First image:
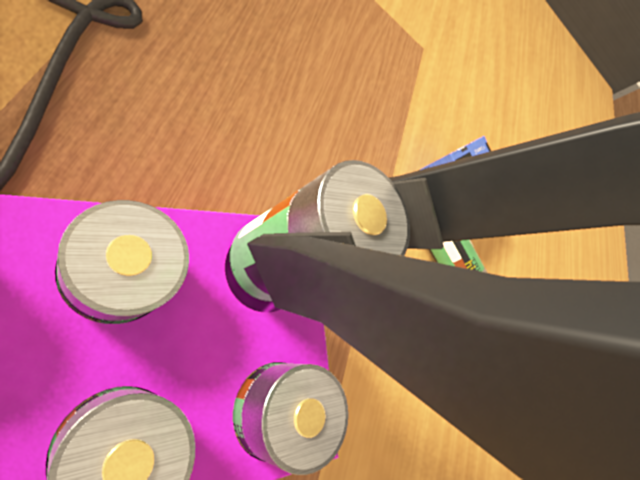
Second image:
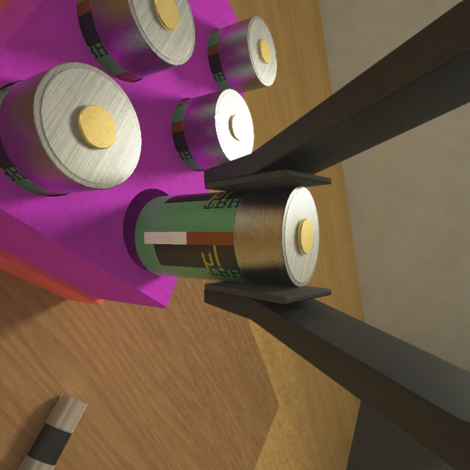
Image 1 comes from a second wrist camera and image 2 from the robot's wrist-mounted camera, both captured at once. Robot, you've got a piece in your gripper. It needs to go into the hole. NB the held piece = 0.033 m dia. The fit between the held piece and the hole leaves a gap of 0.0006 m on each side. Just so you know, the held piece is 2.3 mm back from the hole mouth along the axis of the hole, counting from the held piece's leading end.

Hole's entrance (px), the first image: (265, 269)
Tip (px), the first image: (269, 259)
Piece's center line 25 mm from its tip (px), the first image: (301, 245)
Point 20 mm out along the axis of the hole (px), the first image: (289, 259)
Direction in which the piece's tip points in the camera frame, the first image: [-0.56, 0.24, 0.80]
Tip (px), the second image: (164, 236)
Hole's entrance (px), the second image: (155, 229)
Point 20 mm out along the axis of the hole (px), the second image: (193, 229)
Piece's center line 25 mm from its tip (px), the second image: (213, 236)
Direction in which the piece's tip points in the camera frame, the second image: [-0.85, 0.00, 0.53]
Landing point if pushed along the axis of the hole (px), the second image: (160, 236)
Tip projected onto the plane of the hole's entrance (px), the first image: (266, 261)
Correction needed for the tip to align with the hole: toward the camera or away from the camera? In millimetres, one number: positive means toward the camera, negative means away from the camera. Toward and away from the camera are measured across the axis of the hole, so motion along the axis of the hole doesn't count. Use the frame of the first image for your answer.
2
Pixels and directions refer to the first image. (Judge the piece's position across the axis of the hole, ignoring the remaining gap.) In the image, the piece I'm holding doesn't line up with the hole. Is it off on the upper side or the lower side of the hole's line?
upper
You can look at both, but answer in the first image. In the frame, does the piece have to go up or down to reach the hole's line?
It has to go down in the frame.
